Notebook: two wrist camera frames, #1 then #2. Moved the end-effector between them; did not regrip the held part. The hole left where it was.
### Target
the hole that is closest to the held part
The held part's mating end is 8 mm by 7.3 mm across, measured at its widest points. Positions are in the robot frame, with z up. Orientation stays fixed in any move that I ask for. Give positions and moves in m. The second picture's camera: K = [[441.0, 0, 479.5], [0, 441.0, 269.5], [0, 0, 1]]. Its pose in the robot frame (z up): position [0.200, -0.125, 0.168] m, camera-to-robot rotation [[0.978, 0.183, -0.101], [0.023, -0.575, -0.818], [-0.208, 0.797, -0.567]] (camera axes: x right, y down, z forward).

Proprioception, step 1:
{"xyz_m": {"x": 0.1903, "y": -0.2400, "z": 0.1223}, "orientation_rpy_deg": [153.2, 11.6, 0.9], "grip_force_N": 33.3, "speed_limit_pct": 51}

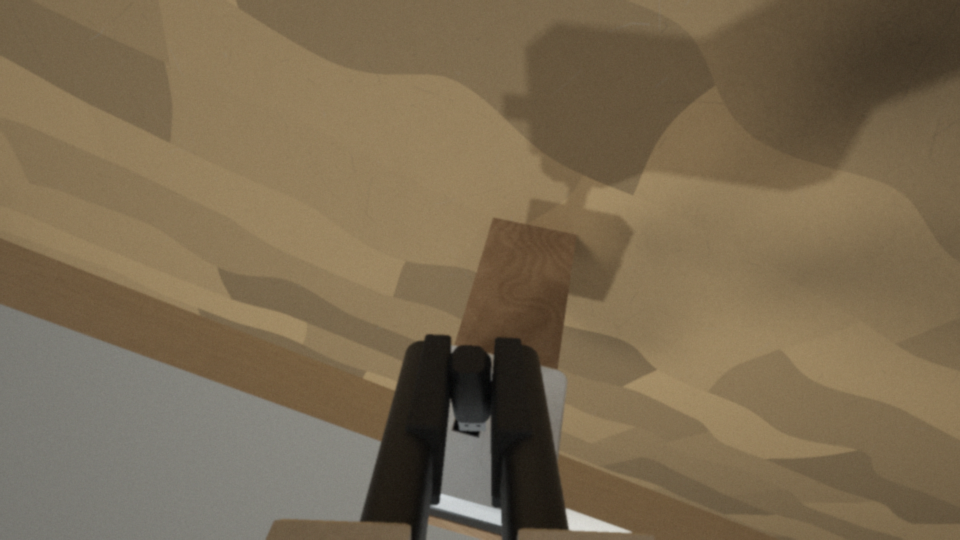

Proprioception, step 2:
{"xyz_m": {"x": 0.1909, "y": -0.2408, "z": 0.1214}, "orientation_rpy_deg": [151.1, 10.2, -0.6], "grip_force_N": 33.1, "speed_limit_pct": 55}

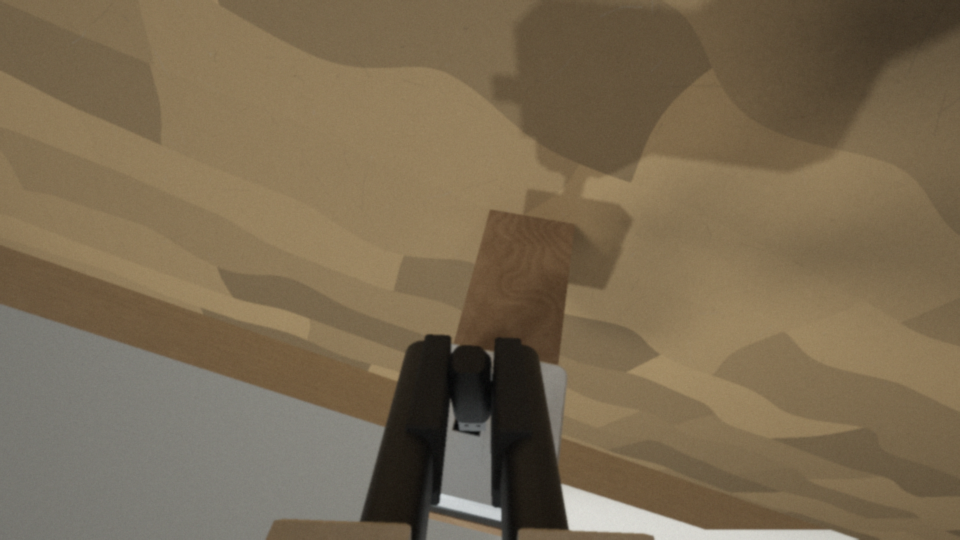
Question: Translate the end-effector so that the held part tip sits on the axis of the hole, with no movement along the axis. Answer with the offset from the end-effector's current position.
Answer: {"x": -0.0016, "y": 0.0000, "z": -0.0003}
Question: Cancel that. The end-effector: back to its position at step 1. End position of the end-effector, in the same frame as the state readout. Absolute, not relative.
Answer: {"x": 0.1903, "y": -0.2400, "z": 0.1223}
